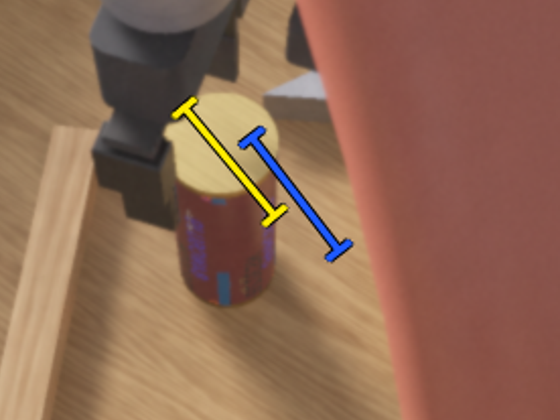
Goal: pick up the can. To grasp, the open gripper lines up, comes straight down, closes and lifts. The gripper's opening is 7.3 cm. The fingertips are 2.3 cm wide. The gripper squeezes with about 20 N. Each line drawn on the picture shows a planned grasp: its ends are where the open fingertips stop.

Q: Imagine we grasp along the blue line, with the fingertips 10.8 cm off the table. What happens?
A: A finger hits the can on the way in.
